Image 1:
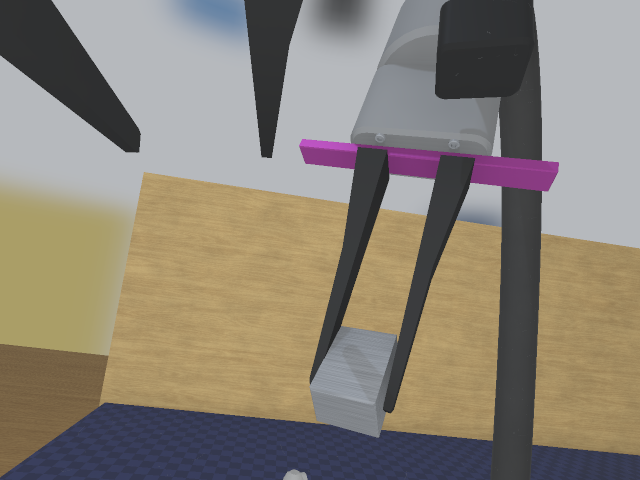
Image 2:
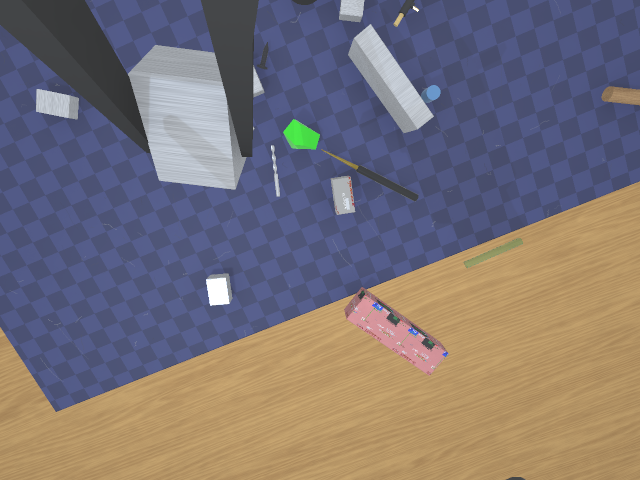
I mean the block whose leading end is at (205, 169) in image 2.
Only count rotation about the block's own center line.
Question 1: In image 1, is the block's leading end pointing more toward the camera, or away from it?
toward
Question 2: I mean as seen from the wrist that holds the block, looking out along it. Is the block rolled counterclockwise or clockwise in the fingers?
clockwise
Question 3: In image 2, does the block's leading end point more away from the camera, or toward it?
away
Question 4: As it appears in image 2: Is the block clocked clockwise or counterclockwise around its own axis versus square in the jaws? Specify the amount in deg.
clockwise, 7.9 degrees
